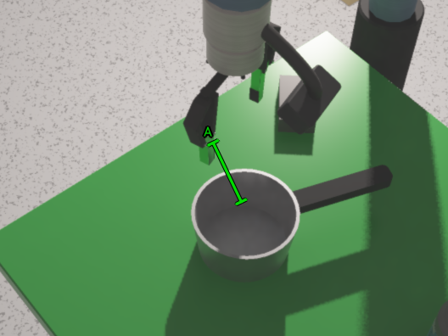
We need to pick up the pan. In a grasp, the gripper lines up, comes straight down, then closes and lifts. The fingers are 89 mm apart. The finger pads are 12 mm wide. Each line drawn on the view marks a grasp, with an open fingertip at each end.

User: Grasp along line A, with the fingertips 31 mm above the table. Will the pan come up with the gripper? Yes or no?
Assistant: Yes
